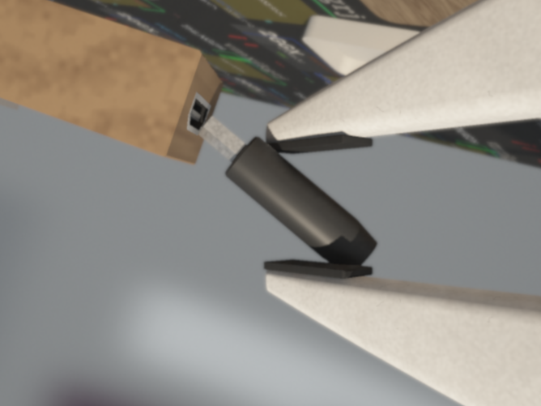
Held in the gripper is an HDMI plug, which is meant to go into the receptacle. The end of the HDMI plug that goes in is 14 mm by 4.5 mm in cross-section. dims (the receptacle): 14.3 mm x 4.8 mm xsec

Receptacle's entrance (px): (198, 115)
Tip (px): (207, 127)
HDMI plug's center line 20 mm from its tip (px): (282, 190)
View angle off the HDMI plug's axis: 82°
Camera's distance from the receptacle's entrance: 11.3 cm
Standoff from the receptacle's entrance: 1.1 mm
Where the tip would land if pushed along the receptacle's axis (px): (202, 125)
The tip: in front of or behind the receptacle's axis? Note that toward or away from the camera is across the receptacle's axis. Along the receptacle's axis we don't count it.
Behind
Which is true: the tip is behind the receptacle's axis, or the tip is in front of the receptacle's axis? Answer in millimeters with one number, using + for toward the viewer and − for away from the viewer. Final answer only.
-6.9
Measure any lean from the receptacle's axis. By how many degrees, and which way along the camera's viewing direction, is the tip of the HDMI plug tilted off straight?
2° toward the camera
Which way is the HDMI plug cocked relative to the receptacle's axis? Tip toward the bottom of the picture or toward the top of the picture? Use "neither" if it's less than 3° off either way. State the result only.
Up
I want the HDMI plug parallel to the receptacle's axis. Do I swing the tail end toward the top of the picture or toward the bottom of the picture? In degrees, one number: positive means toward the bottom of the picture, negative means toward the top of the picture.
-21
